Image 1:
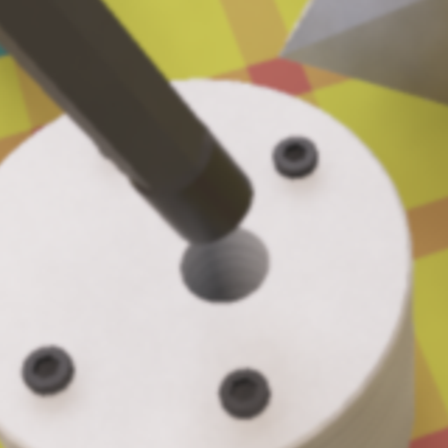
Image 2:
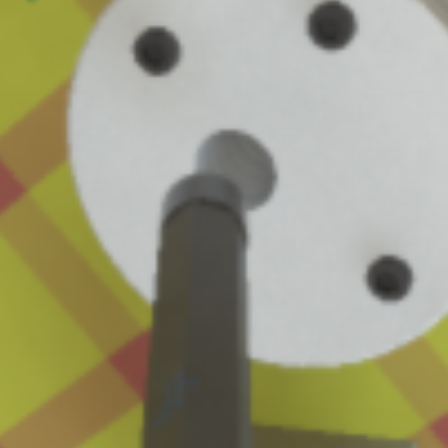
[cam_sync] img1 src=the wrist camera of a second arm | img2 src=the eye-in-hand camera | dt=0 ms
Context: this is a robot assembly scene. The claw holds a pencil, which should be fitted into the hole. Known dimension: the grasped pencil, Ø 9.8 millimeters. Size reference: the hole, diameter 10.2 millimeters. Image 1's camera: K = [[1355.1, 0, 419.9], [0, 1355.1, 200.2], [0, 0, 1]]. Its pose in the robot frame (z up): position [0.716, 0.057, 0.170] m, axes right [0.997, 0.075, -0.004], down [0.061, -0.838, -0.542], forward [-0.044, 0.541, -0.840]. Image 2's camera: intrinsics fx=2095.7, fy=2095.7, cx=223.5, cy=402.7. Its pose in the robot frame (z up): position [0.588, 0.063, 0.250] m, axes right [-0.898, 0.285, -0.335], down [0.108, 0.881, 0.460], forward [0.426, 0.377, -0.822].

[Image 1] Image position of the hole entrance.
(225, 264)
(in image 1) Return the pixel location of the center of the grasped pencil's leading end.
(217, 210)
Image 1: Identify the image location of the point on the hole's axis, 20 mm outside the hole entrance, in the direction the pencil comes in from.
(200, 163)
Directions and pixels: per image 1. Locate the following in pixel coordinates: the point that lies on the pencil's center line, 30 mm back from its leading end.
(60, 32)
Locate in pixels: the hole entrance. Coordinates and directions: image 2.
(235, 171)
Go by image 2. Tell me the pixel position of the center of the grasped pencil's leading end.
(204, 211)
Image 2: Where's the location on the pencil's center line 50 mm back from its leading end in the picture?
(199, 385)
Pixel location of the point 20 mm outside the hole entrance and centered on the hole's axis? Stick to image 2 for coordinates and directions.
(173, 239)
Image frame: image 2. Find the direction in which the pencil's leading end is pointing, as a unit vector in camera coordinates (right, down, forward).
[0.00, -0.40, 0.92]
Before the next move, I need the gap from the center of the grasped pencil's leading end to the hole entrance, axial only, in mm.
10.2 mm
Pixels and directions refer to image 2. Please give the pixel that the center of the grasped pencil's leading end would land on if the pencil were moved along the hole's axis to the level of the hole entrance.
(234, 177)
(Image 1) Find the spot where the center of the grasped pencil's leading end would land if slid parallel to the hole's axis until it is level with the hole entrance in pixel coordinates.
(228, 258)
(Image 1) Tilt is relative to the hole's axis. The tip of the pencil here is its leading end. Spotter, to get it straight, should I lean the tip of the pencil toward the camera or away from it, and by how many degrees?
Away from the camera, 8°
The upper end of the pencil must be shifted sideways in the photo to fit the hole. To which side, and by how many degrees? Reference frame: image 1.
Right, 19°
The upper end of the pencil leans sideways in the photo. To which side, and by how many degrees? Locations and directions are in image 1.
Left, 19°
